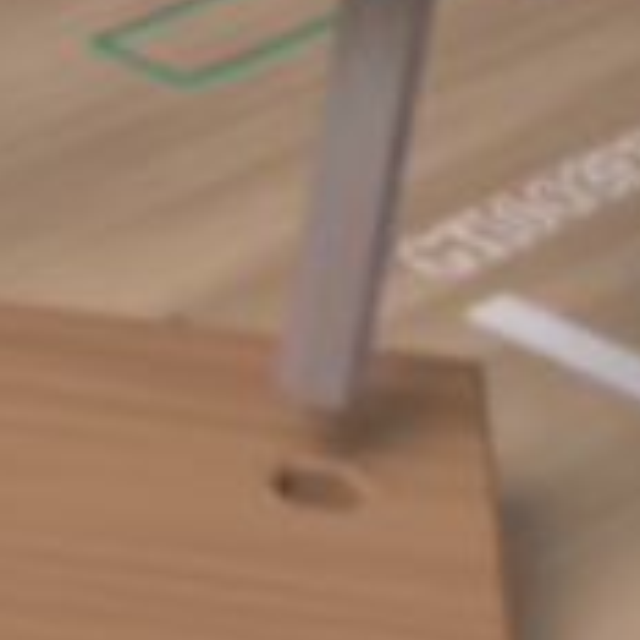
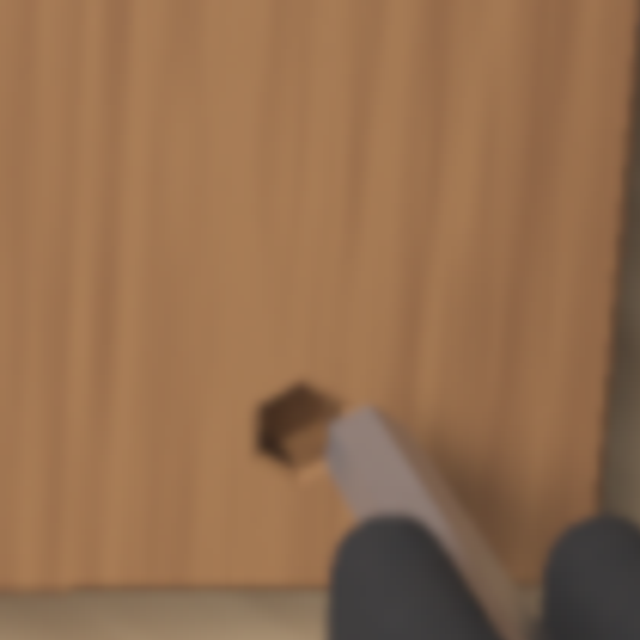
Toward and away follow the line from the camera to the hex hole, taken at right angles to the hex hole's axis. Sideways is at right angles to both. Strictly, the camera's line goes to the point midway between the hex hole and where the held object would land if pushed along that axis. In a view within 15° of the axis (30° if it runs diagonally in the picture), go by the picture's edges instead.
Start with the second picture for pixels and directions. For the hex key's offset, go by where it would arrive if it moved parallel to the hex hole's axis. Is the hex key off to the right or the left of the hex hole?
It's off to the right.
